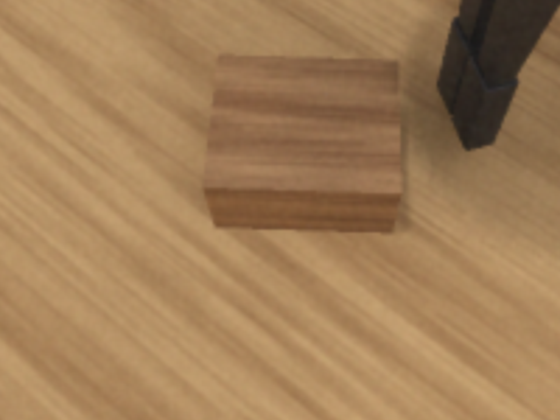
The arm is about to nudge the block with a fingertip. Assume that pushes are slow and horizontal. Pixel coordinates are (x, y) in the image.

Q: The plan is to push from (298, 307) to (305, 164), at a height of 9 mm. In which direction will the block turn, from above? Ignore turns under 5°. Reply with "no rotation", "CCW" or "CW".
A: no rotation
